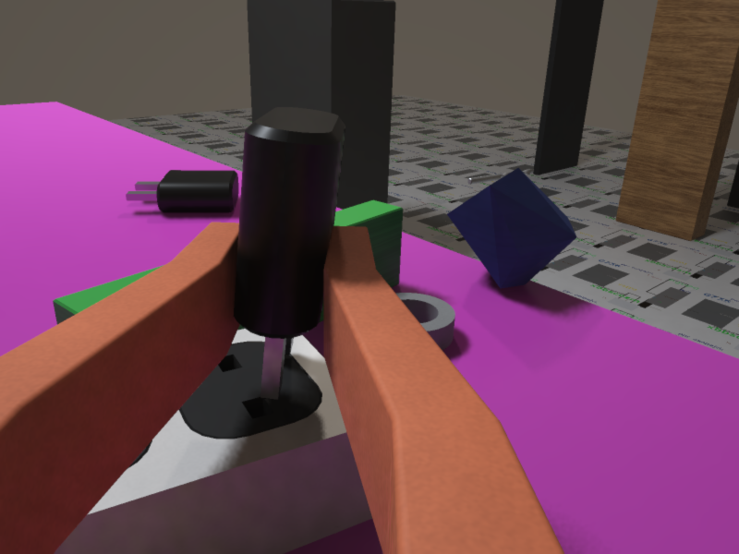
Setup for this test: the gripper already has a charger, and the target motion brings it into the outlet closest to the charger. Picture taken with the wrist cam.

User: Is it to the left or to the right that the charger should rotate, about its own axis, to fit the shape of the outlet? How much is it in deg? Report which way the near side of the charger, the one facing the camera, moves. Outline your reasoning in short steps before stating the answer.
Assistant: Across its leading end, its midline runs from (269, 368) to (286, 370)
Matched to the outlet, that would run from (270, 371) to (285, 368)
So it's rolled about 30° to the left
Answer: 30 deg right

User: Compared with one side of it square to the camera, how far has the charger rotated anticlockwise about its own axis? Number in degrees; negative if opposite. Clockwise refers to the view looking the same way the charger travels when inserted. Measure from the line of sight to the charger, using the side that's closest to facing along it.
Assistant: -6

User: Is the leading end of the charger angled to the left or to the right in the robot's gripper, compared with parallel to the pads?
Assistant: Left

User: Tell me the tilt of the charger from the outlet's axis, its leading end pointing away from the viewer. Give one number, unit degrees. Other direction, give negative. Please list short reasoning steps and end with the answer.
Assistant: Leading end at (277, 369)
50 mm back along its center line: (296, 169)
If it were straight, that would be at (271, 169)
The difference has a component of 1.5 px away from the viewer
At about 1.13 px/mm, that's 1.5 / 1.13 = 1.3 mm
Its top leans asin(1.3 / 50) = 1° that way, so its leading end points toward the viewer
Answer: -1

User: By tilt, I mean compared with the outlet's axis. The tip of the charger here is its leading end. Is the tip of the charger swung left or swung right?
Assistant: It's swung left.

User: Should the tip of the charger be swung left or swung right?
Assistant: It should be swung right.
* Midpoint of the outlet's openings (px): (242, 383)
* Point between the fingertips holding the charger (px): (289, 266)
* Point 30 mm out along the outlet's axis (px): (235, 270)
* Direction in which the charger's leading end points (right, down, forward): [-0.13, 0.93, 0.35]
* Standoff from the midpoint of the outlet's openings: 2.9 mm
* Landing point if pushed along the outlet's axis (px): (278, 379)
